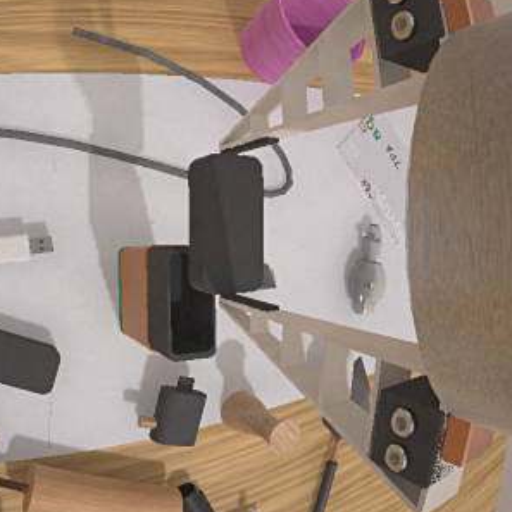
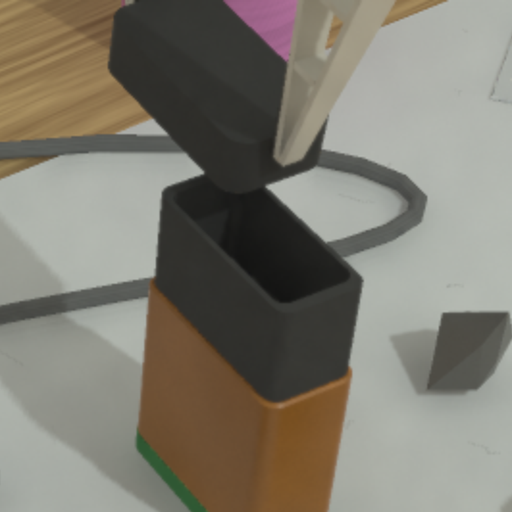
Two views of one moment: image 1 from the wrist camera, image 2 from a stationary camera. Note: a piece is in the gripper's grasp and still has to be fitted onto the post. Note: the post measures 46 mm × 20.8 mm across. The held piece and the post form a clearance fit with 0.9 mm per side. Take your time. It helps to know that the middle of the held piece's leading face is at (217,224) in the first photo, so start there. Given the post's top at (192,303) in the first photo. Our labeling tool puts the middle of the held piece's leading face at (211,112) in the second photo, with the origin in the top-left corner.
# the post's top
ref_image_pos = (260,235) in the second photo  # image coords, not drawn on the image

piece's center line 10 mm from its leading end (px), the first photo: (230,224)
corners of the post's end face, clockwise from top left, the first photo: (166,245), (214,245), (216,357), (168,362)
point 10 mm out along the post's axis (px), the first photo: (202,306)
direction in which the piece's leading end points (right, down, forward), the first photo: [-0.33, 0.00, 0.94]
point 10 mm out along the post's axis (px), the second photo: (265,196)
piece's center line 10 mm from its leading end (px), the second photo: (217,74)
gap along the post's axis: 8.6 mm
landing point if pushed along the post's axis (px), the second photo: (207,145)
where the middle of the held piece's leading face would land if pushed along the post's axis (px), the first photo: (208,225)
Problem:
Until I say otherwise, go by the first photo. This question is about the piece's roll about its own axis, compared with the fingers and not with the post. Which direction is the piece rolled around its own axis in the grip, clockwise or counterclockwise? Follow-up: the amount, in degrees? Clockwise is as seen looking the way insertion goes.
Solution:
0°
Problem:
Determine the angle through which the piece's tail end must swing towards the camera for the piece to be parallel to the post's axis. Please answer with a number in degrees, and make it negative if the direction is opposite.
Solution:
1
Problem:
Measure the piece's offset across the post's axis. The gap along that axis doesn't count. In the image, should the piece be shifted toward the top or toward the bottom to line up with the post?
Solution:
Toward the bottom
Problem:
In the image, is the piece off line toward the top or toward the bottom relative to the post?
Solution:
Toward the top
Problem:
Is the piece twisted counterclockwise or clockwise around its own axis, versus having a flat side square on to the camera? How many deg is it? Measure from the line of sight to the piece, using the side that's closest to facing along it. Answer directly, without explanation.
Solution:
0°
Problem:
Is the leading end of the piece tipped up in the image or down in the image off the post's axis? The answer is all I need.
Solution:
up
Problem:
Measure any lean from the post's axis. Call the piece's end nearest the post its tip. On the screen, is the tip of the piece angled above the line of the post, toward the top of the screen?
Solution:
Yes
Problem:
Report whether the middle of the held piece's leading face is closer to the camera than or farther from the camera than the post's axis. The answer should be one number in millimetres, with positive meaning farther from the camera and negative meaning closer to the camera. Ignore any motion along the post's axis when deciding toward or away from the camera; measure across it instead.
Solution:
6.0
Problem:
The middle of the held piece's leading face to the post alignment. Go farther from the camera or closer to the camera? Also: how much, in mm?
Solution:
closer, 6.0 mm
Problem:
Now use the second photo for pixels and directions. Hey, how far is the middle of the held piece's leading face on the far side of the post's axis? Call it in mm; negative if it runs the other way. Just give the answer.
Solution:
29.2
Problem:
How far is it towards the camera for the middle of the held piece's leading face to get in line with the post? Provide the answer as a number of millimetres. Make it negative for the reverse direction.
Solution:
29.2
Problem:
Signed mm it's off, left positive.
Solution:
12.8 mm
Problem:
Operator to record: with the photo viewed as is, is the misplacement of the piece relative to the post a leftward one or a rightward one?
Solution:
Leftward
